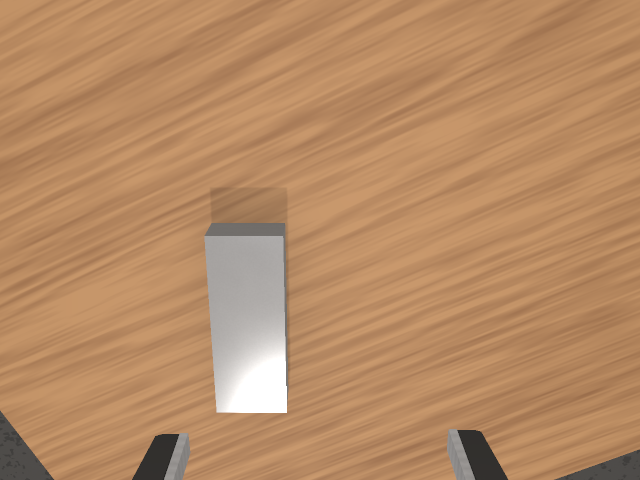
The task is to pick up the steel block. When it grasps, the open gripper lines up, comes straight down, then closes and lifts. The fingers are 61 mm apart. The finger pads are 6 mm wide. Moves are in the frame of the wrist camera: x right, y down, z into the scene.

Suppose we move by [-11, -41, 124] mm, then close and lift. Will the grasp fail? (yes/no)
yes
